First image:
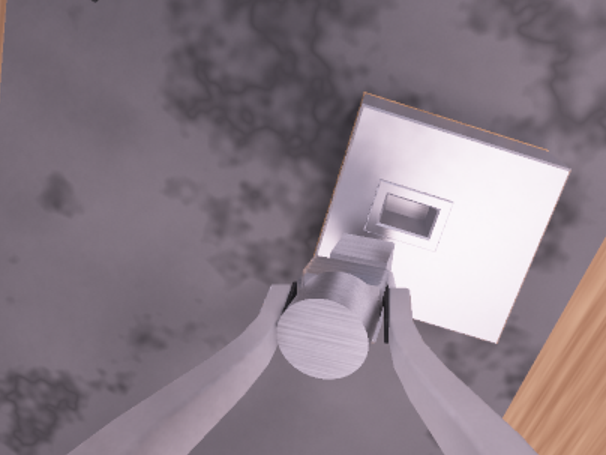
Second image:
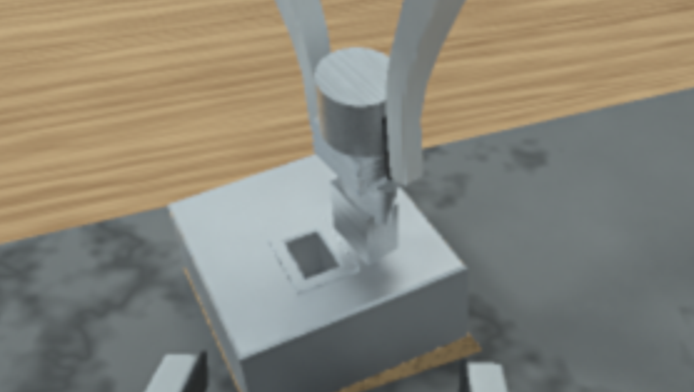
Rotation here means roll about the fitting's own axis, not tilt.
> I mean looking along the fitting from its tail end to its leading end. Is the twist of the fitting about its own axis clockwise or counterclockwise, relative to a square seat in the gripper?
clockwise
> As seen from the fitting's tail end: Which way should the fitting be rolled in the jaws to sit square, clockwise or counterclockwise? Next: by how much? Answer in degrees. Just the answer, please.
counterclockwise, 7°
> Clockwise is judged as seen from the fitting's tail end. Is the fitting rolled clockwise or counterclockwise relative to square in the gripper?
clockwise
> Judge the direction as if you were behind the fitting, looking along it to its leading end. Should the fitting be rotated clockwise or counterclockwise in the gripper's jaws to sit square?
counterclockwise
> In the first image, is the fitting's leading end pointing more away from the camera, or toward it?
away
